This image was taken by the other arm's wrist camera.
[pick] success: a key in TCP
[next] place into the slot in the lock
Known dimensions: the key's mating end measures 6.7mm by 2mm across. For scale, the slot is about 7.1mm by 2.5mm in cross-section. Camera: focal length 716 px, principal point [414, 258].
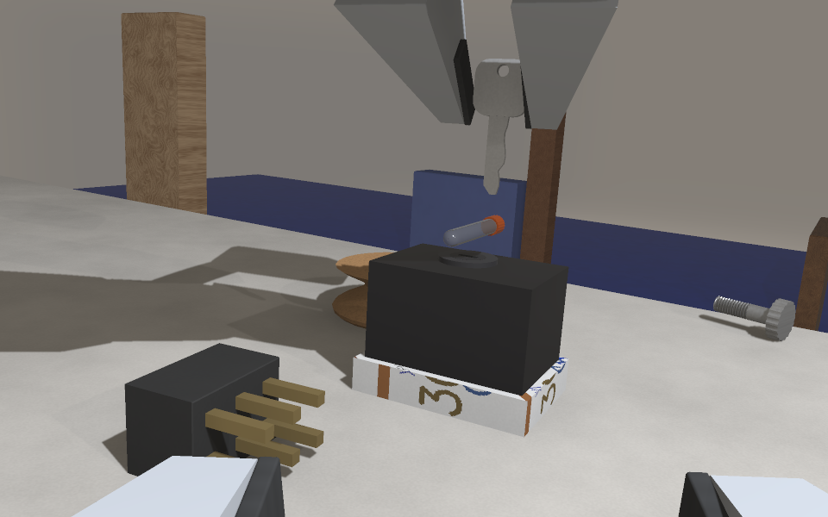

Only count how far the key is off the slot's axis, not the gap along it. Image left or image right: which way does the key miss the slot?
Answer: Image right
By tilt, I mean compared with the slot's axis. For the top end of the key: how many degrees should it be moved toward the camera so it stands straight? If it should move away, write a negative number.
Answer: +4.0°
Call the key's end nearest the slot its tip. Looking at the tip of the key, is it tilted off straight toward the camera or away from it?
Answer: Toward
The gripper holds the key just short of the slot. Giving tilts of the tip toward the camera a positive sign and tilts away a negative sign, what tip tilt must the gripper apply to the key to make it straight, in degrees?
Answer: -4.0°
